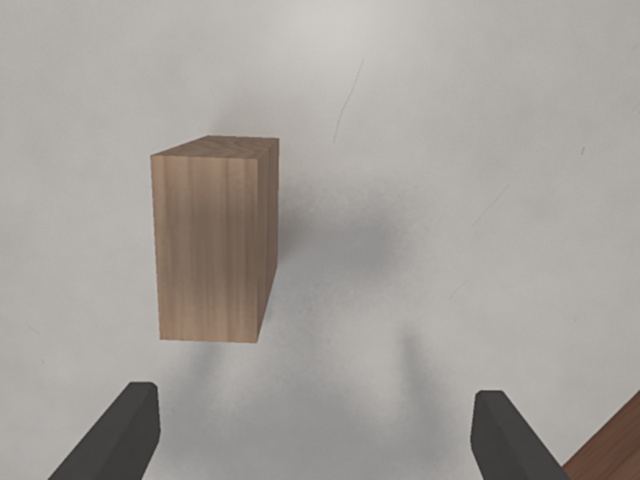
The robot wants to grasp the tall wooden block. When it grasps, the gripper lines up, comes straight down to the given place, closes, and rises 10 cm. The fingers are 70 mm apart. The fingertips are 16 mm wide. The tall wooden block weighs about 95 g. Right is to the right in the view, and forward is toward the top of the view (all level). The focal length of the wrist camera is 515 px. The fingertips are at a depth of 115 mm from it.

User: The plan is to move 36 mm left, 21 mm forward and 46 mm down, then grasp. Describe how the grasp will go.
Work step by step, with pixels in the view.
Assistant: Open fingertips: [82, 258] and [315, 263]
Their height above the table: 89 mm
Way in: clear.
Between the pads: nothing. They close 9 mm short of it.
Answer: The fingers miss it, and close on air.

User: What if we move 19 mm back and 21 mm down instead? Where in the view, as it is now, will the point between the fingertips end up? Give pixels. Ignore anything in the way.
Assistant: [317, 428]

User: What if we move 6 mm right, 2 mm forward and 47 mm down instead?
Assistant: [335, 317]

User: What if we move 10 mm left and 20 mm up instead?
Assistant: [261, 476]
